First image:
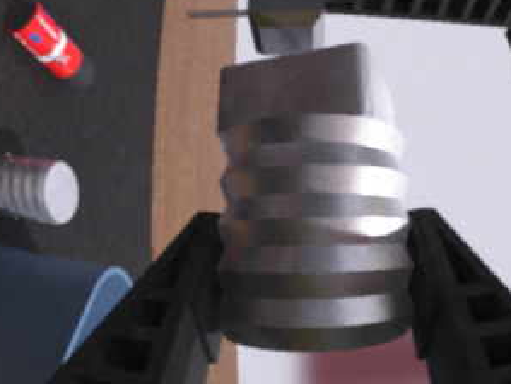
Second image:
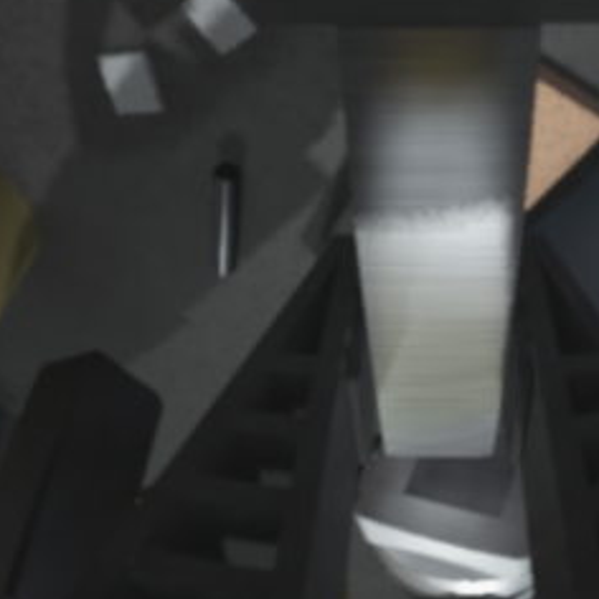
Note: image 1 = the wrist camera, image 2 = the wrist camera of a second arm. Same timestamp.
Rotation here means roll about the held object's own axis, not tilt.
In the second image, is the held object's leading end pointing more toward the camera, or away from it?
toward
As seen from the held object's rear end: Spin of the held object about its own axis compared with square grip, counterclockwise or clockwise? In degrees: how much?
counterclockwise, 18°
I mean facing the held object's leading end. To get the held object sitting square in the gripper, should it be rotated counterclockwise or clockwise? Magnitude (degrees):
counterclockwise, 18°
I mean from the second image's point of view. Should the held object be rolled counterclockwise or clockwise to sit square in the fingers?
counterclockwise
